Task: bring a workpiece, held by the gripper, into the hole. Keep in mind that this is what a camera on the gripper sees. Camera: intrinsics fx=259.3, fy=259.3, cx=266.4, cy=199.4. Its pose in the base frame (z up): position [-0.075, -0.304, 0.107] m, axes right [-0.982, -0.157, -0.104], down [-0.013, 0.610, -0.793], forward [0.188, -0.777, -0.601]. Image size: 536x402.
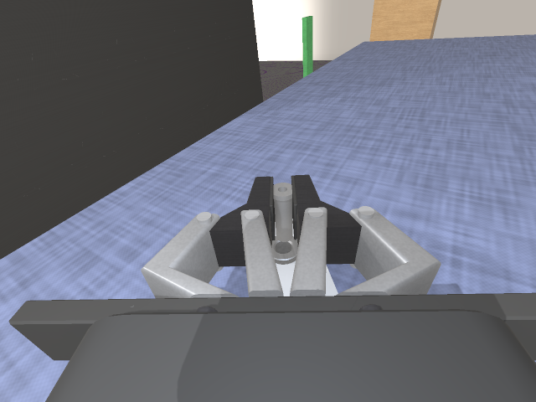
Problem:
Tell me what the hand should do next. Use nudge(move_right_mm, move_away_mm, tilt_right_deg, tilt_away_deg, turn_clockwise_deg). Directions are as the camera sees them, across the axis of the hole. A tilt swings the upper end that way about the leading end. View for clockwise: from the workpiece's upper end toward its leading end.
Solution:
nudge(-0.9, 0.0, -2, -2, 0)

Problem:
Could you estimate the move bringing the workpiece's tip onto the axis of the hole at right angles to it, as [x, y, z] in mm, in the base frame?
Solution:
[0.9, 0.2, 0.0]

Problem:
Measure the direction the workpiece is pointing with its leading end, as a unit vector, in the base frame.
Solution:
[0.03, 0.03, -1.00]

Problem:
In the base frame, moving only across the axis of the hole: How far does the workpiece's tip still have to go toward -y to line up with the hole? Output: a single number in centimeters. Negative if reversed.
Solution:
0.0

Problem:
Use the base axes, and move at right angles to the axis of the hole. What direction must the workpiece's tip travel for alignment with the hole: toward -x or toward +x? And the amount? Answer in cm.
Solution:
+x, 0.1 cm
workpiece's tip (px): (284, 236)
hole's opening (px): (283, 246)
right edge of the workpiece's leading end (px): (292, 235)
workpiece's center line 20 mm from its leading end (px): (283, 199)
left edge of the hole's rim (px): (274, 246)
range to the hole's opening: 12.1 cm
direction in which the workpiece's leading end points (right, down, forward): [0.07, 0.81, 0.58]
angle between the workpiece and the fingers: 90°
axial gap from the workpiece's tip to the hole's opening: 0.6 cm
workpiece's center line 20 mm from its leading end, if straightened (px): (281, 200)
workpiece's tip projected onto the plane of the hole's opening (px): (285, 246)
